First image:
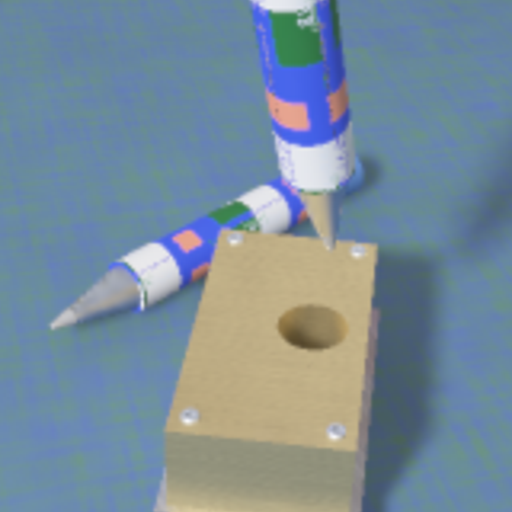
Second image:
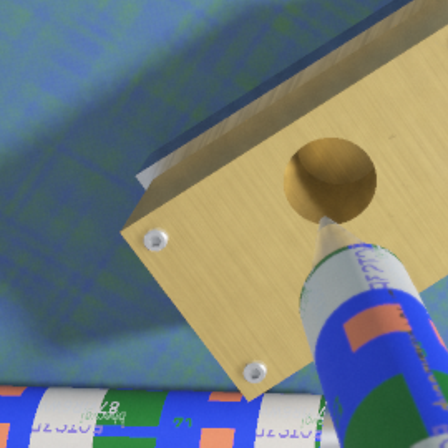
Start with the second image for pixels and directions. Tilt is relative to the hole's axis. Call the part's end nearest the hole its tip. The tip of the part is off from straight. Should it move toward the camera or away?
toward
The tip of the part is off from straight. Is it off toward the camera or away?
away
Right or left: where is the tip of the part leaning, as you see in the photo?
left
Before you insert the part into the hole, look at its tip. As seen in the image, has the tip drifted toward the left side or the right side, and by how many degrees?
The left side, 15 degrees
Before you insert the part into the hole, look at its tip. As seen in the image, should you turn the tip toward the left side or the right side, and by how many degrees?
The right side, 15 degrees
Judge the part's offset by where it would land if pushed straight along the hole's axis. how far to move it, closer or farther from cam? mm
farther, 6 mm
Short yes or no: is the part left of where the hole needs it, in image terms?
No
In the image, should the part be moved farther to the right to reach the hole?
No
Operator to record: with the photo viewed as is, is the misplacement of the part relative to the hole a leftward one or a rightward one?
Rightward
